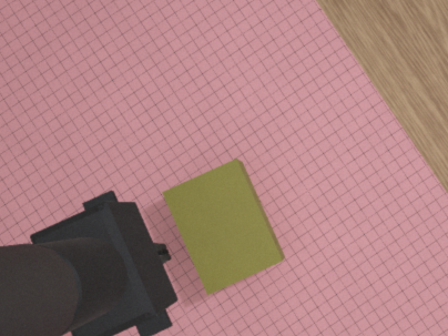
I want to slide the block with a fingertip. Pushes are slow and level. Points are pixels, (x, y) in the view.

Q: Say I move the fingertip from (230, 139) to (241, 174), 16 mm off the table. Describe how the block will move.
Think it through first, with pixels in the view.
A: In the view, it goes mostly down.
The center of mass is at (225, 225).
The push's line passes right of the center of mass.
Pushing down, right of the center of mass, turns it clockwise.
Answer: It slides, and turns clockwise by about 10° (seen from above).
